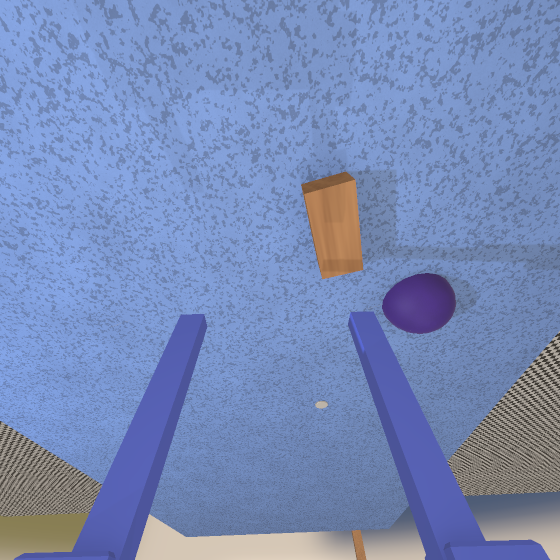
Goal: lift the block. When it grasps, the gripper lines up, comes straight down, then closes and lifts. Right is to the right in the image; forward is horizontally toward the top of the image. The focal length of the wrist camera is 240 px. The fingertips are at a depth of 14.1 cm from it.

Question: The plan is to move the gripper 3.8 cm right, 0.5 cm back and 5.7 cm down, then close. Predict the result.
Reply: The fingers miss it, and close on air.

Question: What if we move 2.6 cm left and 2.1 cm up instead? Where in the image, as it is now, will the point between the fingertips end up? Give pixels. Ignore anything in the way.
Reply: (228, 349)

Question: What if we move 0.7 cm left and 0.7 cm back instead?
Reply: (266, 326)

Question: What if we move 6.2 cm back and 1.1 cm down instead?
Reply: (278, 365)

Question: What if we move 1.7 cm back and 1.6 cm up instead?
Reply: (278, 359)

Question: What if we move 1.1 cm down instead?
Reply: (277, 305)

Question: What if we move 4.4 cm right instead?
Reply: (351, 317)

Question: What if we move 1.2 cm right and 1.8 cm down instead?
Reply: (295, 298)

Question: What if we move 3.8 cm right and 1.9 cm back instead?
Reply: (337, 338)
